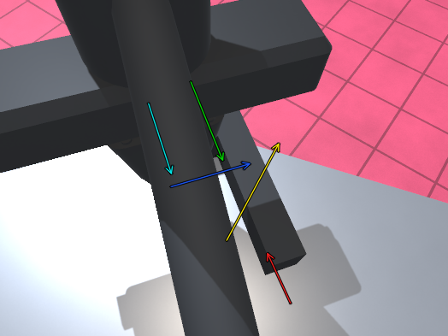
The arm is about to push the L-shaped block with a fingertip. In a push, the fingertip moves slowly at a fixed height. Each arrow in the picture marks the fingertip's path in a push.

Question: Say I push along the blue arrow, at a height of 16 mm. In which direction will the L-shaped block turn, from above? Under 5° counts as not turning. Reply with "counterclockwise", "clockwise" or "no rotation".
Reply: no rotation
